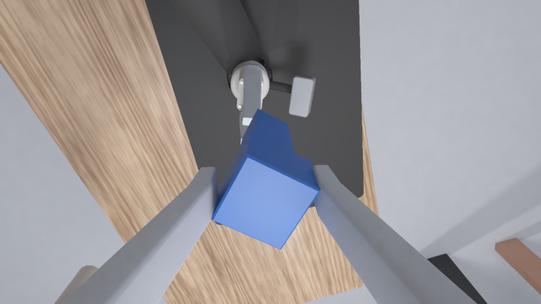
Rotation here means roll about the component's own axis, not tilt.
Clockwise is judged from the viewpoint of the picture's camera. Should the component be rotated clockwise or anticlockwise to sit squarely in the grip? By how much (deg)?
Anticlockwise, 28.8 degrees
